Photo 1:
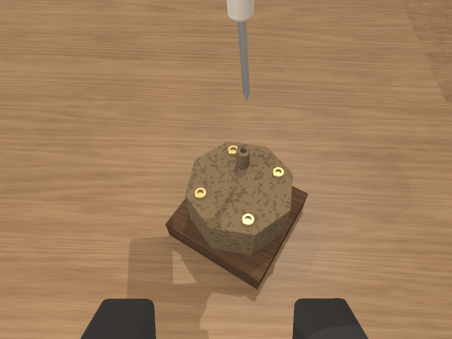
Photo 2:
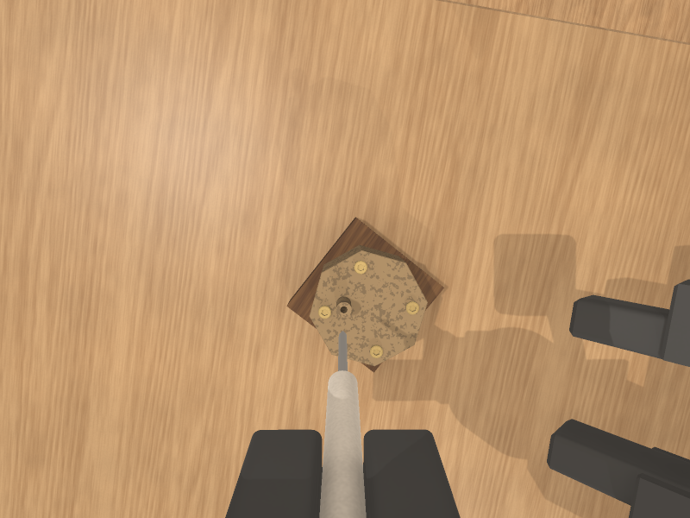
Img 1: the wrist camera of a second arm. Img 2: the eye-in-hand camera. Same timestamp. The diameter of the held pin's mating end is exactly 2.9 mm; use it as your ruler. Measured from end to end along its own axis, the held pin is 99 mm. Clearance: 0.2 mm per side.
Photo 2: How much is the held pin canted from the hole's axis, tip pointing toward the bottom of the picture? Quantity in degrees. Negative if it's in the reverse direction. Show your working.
Tip at x=342, y=331
50 mm back along its center line: x=342, y=404
If it were straight, that would be at x=343, y=387
The difference has a component of 17.5 px toward the bottom of the picture
At about 3.66 px/mm, that's 17.5 / 3.66 = 4.8 mm
Its tail end leans asin(4.8 / 50) = 6° that way, so its tip points toward the top of the picture
Answer: -6
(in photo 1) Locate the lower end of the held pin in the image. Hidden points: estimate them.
x=246, y=100
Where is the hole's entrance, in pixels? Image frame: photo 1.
x=243, y=150
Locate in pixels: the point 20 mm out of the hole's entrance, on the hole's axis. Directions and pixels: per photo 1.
x=245, y=124
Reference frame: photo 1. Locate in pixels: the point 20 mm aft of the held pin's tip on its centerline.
x=244, y=61
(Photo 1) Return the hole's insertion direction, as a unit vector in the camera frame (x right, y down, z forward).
[0.01, 0.55, 0.83]
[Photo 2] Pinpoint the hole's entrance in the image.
x=343, y=309
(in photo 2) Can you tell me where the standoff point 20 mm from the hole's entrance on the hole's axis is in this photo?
x=344, y=321
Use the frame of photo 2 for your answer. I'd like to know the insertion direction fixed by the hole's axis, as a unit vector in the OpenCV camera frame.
[-0.01, -0.13, 0.99]
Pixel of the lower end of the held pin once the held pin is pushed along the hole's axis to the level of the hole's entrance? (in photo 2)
x=342, y=309
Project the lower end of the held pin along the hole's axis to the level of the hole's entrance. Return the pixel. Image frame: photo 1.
x=243, y=149
